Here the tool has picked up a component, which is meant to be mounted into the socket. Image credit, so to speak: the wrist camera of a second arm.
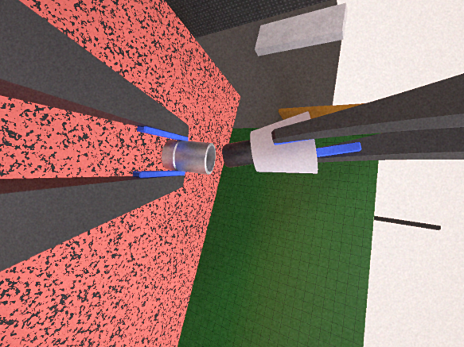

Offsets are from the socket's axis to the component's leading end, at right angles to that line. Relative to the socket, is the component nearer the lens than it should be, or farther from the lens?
Farther
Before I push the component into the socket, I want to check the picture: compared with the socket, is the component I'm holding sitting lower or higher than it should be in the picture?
higher
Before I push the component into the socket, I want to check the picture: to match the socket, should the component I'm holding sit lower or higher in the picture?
lower
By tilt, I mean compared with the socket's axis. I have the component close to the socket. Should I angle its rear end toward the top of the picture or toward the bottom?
Bottom
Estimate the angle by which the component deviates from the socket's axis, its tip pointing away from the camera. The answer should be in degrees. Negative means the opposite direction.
0.6
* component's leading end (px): (225, 156)
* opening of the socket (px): (211, 158)
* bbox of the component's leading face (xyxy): [222, 145, 228, 166]
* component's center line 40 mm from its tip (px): (307, 143)
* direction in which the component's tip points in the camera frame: [-0.95, 0.14, 0.29]
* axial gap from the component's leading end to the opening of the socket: 6.1 mm
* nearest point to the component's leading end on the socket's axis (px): (222, 159)
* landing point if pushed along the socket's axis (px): (213, 155)
